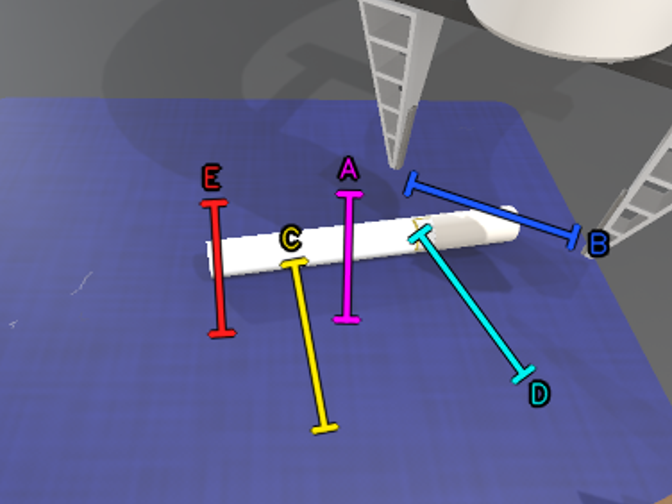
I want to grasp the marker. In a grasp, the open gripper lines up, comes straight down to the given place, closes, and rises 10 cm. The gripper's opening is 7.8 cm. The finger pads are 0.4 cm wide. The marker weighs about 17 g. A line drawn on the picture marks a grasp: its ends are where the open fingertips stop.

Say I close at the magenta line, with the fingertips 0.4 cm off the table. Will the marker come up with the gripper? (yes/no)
yes
